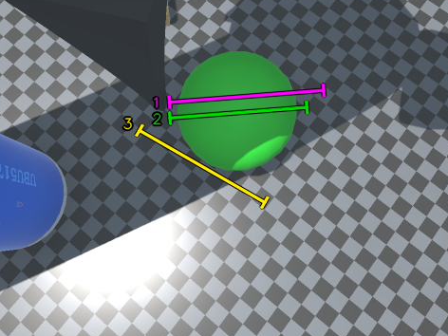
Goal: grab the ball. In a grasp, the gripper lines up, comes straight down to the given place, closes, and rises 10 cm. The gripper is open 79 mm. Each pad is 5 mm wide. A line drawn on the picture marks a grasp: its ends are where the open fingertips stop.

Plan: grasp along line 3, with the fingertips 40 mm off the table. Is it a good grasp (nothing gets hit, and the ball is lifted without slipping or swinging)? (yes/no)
no
